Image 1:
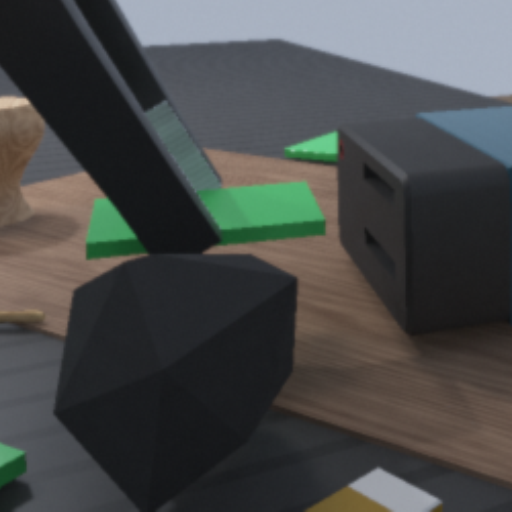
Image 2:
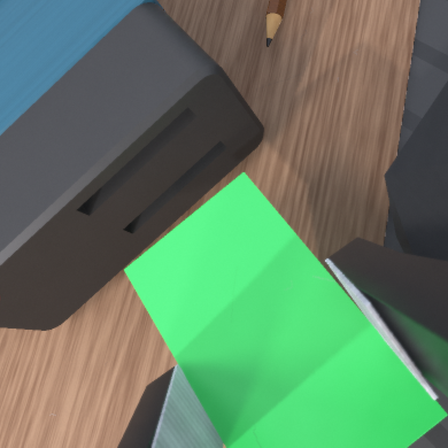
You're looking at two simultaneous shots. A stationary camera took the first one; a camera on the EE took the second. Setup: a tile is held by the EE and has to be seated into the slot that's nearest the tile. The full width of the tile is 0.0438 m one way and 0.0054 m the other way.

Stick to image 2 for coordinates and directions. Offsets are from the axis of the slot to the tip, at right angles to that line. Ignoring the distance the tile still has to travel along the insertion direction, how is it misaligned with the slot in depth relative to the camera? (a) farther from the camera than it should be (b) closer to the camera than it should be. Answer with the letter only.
a

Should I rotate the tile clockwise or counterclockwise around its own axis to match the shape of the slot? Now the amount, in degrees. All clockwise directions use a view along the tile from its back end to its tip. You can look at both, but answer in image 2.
counterclockwise, 4°

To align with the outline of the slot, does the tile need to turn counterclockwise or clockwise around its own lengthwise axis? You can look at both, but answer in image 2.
counterclockwise

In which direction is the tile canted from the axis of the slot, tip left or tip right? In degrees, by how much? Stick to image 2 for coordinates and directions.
right, 1°
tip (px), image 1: (315, 206)
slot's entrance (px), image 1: (377, 183)
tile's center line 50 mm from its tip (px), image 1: (167, 220)
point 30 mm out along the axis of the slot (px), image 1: (295, 191)
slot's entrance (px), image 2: (137, 163)
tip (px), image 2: (186, 223)
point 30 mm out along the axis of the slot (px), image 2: (191, 236)
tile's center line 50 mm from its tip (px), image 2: (295, 378)
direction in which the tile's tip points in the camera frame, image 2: [-0.54, -0.68, 0.50]
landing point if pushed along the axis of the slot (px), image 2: (147, 169)
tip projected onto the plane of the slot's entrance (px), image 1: (378, 199)
